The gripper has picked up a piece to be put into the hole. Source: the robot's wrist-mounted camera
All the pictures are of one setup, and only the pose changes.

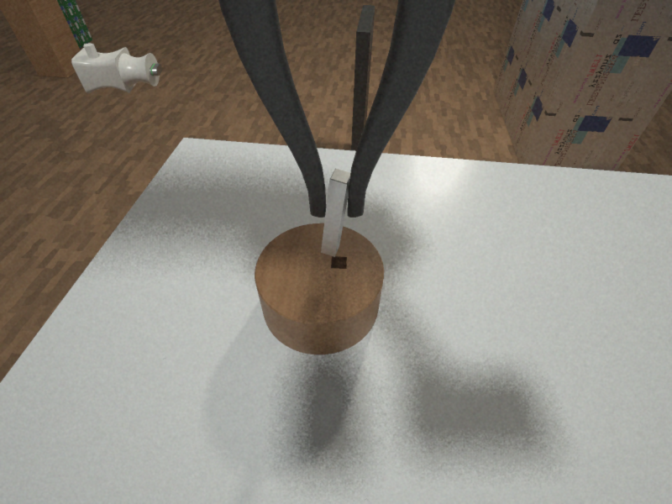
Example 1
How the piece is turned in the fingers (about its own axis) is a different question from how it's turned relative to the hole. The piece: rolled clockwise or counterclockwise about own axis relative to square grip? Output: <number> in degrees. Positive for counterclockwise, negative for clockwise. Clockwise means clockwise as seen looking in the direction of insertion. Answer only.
-18
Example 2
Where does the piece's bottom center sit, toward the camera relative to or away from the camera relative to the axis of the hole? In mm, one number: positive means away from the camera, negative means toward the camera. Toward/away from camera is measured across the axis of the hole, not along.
-2
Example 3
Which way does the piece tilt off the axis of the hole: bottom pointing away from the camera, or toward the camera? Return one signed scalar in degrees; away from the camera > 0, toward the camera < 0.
+4
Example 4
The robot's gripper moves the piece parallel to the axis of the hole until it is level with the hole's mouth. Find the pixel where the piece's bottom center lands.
(330, 265)

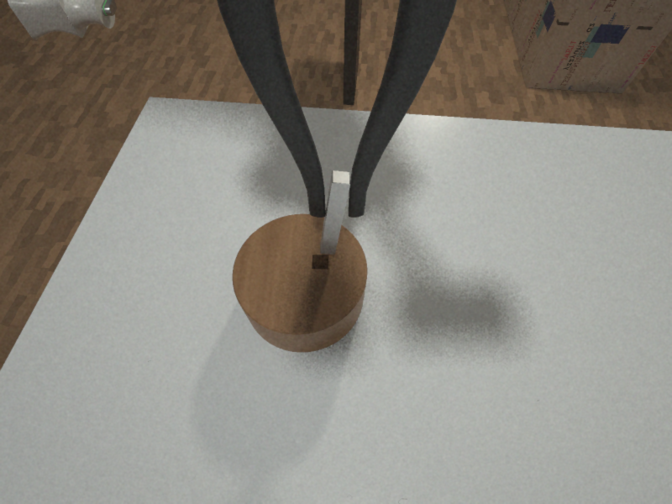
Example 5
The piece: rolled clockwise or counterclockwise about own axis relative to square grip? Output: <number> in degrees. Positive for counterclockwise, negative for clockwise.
0
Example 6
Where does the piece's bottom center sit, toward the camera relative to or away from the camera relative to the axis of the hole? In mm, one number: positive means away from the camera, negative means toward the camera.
+5
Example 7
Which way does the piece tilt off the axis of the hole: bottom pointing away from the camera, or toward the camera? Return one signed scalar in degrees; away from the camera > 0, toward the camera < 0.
-5
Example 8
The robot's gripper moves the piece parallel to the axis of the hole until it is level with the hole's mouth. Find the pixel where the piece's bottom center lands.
(327, 253)

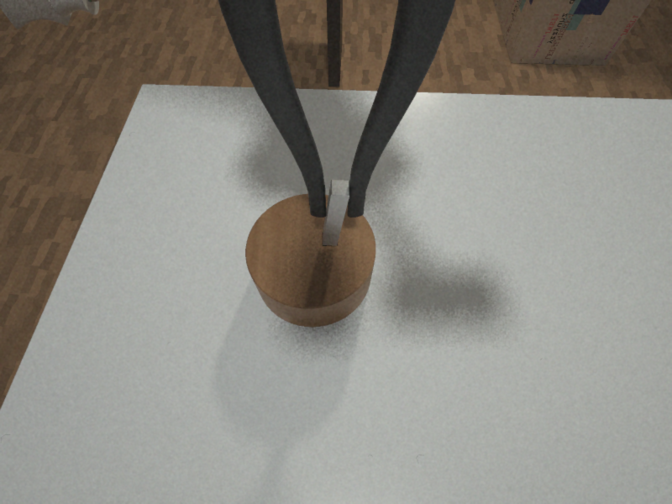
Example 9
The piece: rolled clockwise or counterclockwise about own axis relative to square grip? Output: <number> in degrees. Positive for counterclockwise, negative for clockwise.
0
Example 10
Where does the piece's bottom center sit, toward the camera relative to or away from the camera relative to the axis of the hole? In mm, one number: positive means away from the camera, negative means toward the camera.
-2
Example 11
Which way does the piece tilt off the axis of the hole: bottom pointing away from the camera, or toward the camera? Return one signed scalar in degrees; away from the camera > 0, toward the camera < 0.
+5
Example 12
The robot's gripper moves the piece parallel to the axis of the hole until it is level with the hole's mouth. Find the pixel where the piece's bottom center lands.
(329, 242)

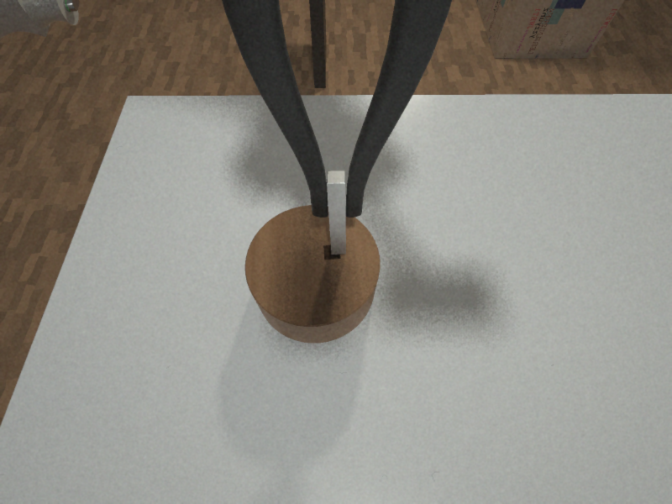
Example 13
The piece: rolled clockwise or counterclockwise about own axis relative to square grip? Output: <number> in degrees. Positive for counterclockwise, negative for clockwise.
0
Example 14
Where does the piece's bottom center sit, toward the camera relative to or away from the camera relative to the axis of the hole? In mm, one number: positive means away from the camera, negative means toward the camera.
+1
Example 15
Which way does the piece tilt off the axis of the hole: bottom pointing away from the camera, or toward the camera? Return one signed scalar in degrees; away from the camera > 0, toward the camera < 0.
-8
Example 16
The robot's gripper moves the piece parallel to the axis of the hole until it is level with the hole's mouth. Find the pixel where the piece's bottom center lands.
(338, 250)

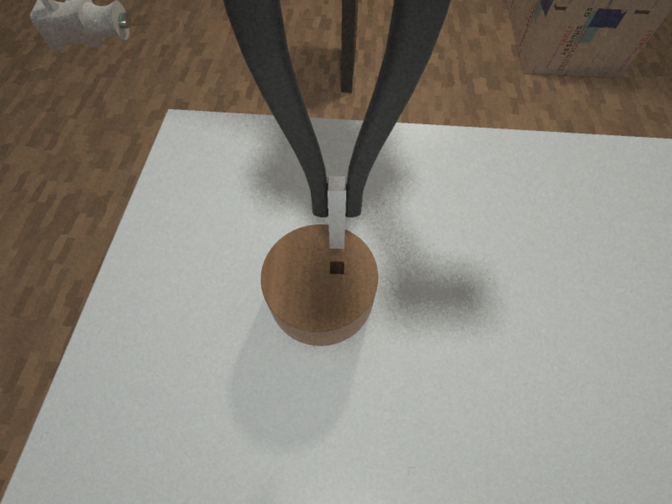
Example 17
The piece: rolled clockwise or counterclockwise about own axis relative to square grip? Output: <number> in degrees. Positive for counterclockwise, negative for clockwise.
0
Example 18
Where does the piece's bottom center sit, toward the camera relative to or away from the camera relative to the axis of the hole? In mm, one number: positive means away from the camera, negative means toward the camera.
0
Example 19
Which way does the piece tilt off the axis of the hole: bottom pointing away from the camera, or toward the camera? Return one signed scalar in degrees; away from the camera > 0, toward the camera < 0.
0
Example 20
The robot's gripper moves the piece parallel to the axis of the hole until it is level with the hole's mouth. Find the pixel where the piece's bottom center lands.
(336, 267)

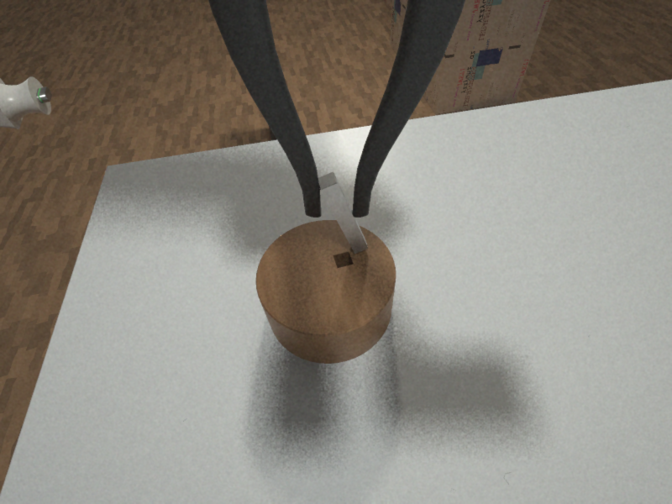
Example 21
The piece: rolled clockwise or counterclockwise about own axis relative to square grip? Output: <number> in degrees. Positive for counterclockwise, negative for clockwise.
+14
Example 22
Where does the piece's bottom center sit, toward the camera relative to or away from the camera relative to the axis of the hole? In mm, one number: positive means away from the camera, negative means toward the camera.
+7
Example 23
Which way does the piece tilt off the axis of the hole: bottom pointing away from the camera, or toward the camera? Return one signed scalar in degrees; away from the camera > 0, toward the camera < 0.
+4
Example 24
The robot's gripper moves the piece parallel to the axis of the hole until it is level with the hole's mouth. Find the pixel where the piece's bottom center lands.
(359, 247)
